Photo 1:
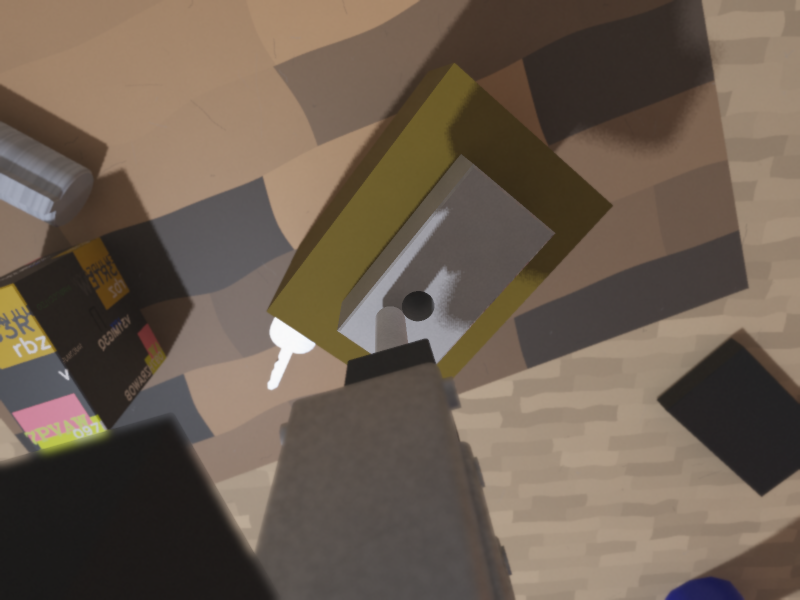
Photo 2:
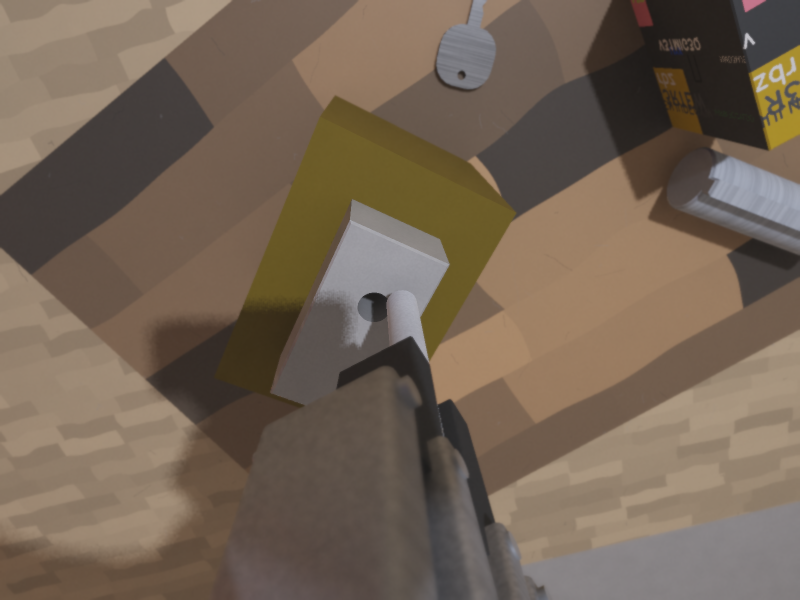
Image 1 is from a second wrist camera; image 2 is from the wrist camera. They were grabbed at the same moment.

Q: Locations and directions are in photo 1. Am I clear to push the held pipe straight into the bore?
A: Not yet. Shift the held pipe 9.3 mm to the right and 1.0 mm nearer to the camera. Then slide it straight in.
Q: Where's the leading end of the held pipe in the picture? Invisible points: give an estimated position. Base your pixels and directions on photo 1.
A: (390, 320)
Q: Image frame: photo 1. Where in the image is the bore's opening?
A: (418, 306)
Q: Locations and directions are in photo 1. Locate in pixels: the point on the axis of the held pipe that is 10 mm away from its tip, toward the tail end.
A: (390, 334)
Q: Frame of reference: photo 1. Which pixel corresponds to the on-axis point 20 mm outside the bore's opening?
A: (423, 333)
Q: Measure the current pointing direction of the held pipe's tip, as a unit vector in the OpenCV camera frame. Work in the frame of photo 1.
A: [-0.04, -0.37, 0.93]
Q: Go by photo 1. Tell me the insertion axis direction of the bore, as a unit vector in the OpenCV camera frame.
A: [-0.04, -0.37, 0.93]
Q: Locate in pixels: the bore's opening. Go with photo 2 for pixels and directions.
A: (374, 307)
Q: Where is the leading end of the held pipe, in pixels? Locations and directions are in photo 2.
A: (401, 304)
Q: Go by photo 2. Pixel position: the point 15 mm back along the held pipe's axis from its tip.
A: (404, 327)
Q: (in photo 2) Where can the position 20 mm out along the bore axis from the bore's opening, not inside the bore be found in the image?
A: (374, 338)
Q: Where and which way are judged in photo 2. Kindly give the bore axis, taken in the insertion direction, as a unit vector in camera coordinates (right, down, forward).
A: [-0.06, -0.42, 0.90]
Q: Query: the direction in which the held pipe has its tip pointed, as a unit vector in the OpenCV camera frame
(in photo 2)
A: [-0.06, -0.42, 0.90]
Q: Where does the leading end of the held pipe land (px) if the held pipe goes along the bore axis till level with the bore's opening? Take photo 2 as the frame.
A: (400, 295)
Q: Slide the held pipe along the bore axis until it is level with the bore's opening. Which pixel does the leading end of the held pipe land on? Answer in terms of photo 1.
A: (389, 312)
